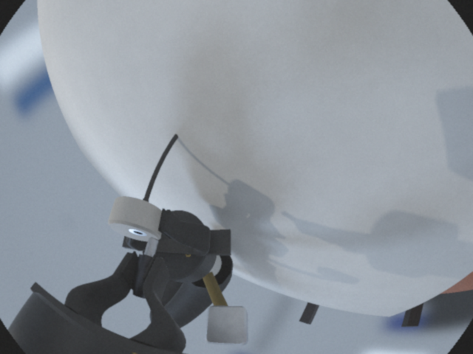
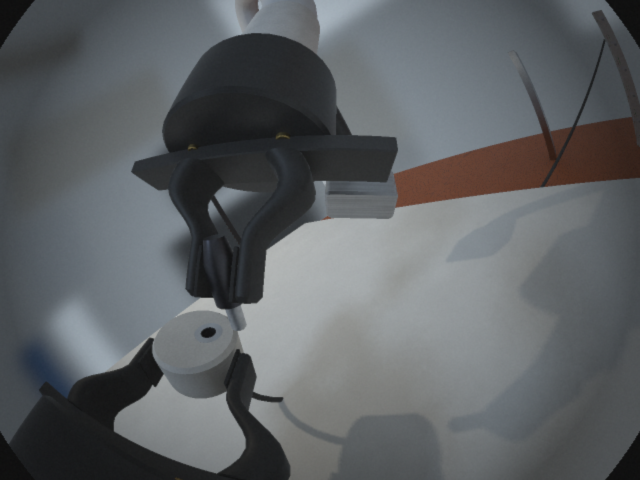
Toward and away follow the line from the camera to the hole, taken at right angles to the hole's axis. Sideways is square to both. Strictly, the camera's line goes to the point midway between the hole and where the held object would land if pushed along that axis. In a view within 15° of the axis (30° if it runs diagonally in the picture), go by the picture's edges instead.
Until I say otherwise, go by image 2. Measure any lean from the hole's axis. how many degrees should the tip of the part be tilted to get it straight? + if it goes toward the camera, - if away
-6°
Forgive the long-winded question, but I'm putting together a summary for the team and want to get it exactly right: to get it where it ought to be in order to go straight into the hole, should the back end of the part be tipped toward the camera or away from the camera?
Toward
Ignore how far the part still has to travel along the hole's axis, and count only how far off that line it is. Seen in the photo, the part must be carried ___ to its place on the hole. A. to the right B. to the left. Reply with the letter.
B
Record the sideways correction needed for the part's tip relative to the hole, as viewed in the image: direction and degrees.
Left, 3°
